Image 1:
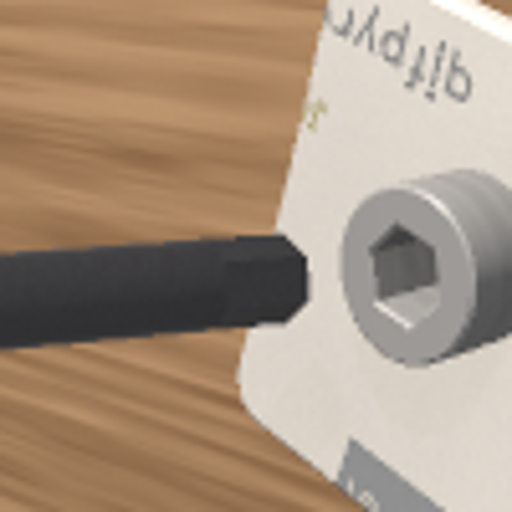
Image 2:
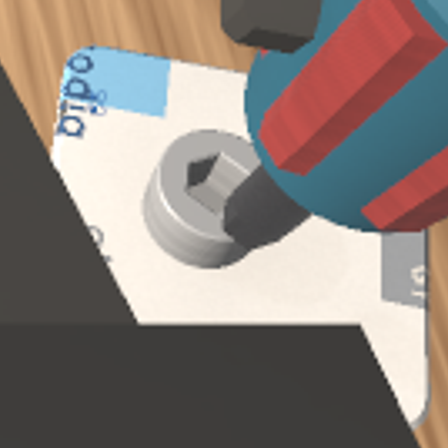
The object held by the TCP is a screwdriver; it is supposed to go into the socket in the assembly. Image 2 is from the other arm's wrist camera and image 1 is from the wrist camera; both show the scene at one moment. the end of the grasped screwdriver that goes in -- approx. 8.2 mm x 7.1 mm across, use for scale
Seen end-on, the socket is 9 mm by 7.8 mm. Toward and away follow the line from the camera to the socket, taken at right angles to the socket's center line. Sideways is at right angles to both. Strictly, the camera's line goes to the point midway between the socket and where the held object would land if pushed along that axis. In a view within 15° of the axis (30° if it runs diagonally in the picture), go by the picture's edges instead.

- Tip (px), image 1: [289, 278]
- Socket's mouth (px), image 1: [403, 276]
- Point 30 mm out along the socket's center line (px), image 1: [177, 339]
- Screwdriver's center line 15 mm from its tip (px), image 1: [157, 289]
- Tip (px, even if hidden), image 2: [250, 221]
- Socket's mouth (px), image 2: [218, 182]
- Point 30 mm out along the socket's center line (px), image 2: [275, 80]
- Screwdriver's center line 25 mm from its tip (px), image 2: [299, 177]
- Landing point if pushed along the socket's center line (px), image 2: [238, 240]
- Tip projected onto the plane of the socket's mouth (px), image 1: [335, 265]
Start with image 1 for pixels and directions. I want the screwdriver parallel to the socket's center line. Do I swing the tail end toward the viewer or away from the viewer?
Toward
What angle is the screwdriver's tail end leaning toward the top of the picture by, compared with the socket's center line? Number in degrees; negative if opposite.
8
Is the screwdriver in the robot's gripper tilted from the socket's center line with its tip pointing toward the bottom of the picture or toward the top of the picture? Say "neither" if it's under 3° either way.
Down
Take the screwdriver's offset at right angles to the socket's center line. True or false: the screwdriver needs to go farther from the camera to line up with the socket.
False
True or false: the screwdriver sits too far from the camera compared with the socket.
True
